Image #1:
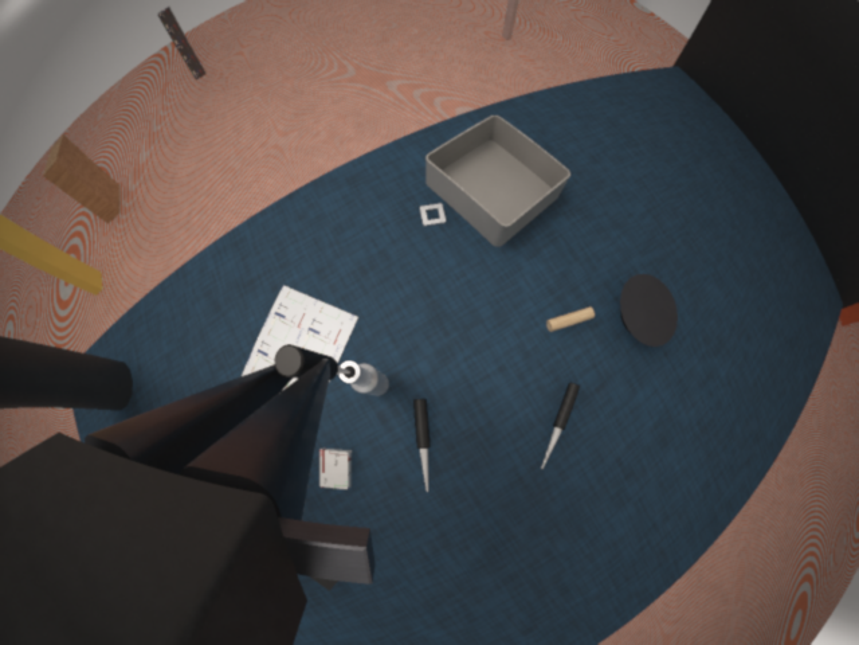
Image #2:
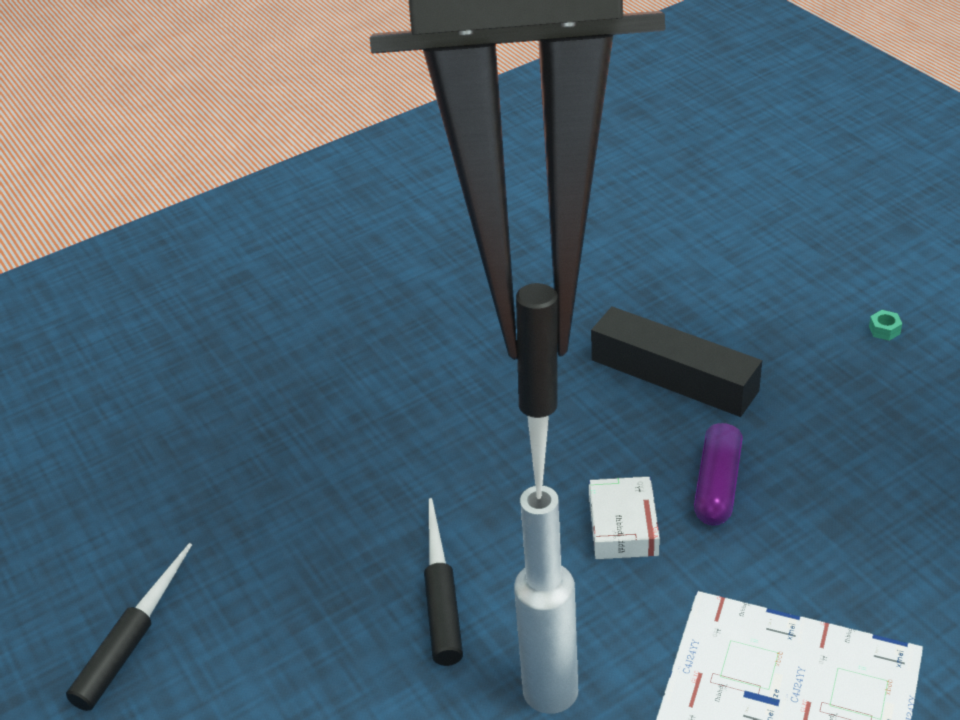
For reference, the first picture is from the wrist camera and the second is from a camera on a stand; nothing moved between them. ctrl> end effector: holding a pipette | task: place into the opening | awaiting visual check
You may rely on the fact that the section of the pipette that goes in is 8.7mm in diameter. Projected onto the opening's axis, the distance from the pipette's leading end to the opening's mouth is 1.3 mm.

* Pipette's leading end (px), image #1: [349, 372]
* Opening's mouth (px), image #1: [349, 371]
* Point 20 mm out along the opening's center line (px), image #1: [342, 368]
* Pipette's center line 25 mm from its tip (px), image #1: [338, 370]
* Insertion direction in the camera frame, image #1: [0.00, 0.24, 0.97]
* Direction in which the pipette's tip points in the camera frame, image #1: [0.04, 0.19, 0.98]
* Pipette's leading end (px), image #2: [538, 497]
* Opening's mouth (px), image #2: [539, 499]
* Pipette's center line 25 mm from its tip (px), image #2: [538, 451]
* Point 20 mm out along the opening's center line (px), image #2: [537, 465]
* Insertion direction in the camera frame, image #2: [0.07, 0.73, 0.67]
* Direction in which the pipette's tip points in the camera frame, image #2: [0.04, 0.77, 0.63]
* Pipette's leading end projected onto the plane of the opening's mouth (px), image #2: [539, 499]
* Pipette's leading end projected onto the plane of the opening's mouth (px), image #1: [349, 372]

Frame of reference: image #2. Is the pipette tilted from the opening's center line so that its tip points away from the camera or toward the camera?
Toward

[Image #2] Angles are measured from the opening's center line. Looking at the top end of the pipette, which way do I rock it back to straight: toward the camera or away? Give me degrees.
Toward the camera, 3°

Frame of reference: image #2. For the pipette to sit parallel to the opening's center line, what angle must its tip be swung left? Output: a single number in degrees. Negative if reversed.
-2
